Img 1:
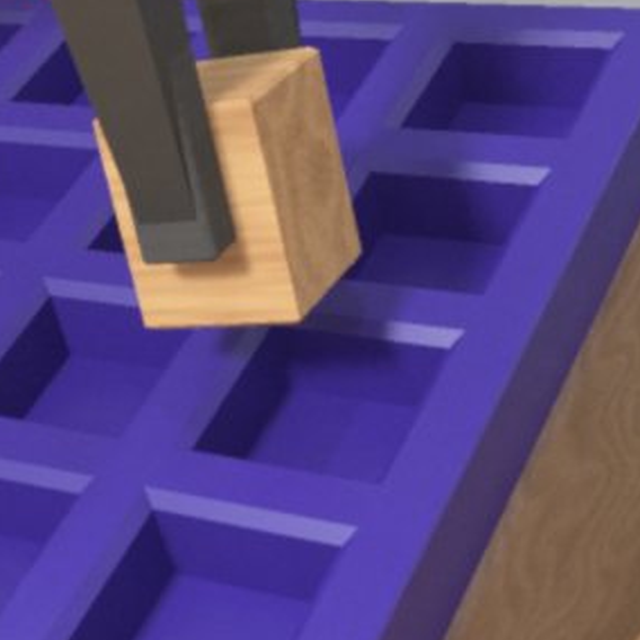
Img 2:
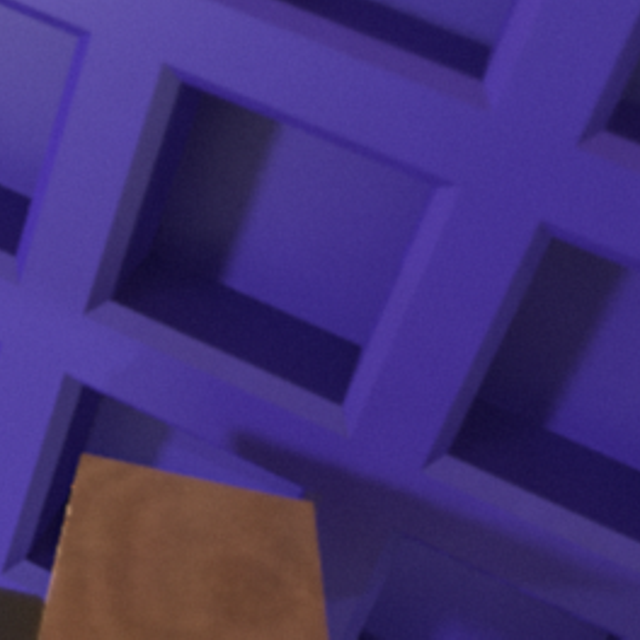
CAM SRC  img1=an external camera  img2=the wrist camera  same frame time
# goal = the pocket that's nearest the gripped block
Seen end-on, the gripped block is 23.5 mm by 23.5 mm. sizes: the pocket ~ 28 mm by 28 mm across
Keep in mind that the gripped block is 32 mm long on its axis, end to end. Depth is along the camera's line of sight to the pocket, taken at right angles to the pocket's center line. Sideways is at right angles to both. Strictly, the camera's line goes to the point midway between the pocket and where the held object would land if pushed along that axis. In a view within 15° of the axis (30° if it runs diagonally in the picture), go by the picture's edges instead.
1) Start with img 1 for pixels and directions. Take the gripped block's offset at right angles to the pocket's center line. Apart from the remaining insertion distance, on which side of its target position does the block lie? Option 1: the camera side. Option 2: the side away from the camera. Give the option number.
2

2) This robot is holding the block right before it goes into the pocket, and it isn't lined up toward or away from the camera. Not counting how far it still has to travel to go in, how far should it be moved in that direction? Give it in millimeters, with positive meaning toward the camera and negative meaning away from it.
+8 mm

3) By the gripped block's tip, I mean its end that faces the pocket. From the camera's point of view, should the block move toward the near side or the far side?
Toward the near side.

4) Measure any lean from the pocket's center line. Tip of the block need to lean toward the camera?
No

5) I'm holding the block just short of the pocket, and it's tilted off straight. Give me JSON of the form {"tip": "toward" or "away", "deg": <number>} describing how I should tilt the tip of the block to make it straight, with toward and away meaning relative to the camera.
{"tip": "away", "deg": 17}

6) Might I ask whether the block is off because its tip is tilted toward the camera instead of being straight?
Yes

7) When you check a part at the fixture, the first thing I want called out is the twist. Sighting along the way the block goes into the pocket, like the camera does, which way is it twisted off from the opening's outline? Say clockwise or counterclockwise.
counterclockwise

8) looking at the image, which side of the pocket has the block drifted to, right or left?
left
